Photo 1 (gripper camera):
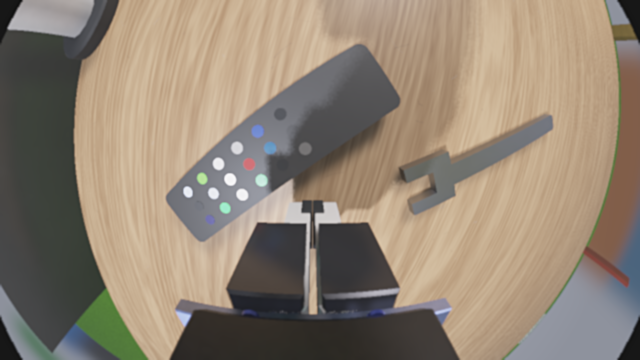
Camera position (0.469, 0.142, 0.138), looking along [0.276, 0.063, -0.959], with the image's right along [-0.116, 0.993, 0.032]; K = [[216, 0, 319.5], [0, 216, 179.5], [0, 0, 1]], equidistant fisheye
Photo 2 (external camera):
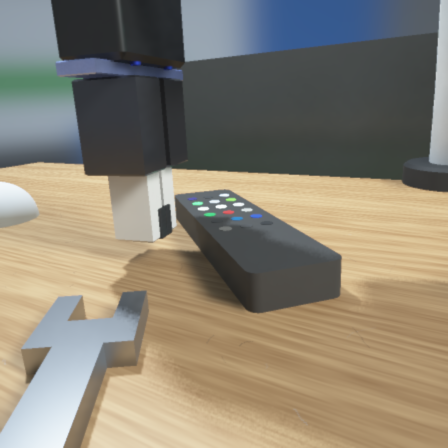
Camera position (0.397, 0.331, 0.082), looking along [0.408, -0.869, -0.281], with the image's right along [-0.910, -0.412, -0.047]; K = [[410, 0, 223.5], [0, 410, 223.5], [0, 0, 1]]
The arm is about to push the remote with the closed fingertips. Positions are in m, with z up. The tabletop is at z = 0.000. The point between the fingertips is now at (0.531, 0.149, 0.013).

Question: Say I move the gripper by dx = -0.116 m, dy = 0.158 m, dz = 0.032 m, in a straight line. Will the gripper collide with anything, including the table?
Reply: No

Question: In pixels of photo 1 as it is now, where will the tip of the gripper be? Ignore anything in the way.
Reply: (548, 97)

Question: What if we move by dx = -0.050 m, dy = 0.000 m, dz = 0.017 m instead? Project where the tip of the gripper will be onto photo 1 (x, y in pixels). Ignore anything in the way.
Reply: (323, 143)
